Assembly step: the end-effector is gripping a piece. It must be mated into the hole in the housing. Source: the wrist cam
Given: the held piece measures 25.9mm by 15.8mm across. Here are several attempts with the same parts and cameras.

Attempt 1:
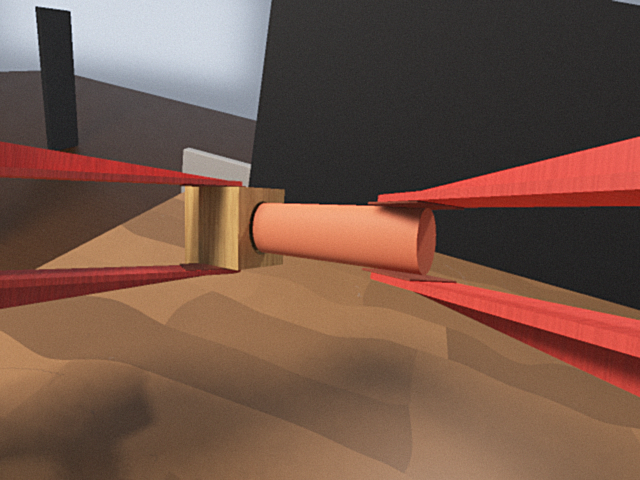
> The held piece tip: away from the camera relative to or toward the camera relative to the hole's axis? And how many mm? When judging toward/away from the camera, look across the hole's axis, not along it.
0 mm

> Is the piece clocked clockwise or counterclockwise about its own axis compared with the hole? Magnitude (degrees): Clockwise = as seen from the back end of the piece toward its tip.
0 deg

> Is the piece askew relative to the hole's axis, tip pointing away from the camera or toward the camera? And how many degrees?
0 deg
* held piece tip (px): (264, 228)

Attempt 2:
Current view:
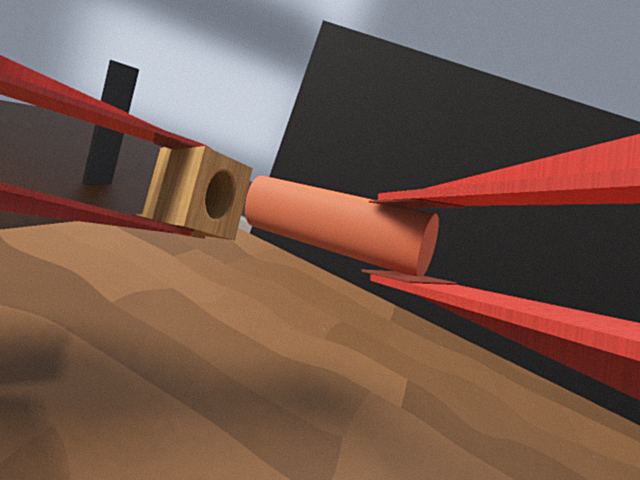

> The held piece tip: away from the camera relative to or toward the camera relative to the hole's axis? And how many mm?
8 mm away

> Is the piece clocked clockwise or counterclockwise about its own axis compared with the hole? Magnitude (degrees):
10 deg counterclockwise

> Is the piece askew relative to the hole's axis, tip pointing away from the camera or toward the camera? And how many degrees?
8 deg toward
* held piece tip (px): (257, 201)

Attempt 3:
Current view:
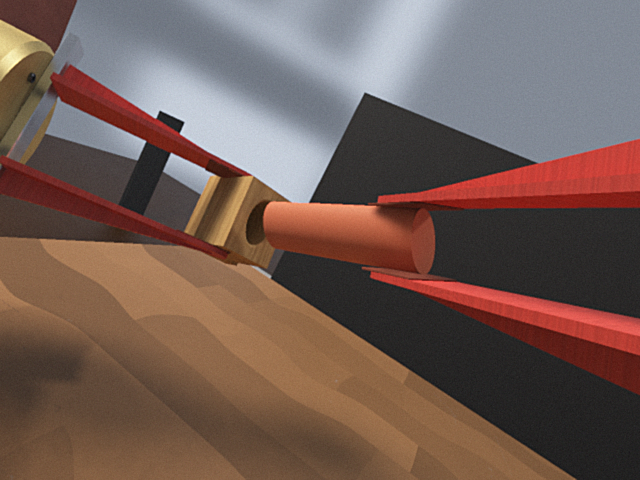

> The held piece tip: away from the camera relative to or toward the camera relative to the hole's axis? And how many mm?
2 mm away

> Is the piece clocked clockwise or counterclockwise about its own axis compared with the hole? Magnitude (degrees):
40 deg counterclockwise

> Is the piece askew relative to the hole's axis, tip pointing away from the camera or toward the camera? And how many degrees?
0 deg
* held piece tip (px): (275, 225)

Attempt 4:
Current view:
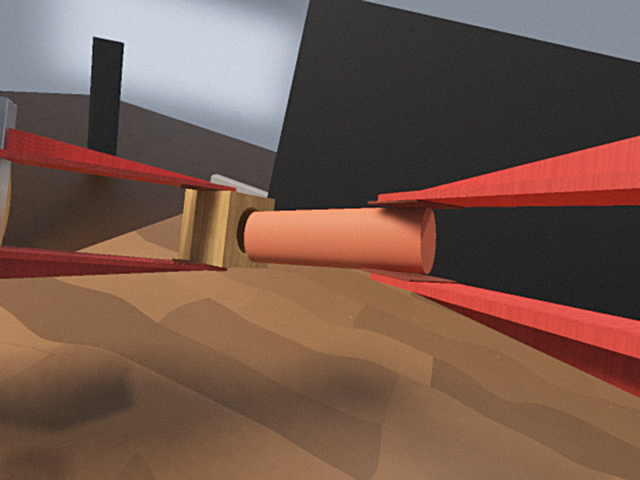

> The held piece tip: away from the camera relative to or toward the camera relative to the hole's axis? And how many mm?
12 mm toward

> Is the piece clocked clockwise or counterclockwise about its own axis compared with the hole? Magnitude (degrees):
1 deg counterclockwise

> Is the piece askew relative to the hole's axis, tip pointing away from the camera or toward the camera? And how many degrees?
8 deg toward
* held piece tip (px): (255, 237)
